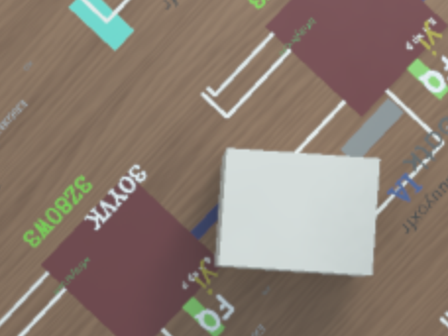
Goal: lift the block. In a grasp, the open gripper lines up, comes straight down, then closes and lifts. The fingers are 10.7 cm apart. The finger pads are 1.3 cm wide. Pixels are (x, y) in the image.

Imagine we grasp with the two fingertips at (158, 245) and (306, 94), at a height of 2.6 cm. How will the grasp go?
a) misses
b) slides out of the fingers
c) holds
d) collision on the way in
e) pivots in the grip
b
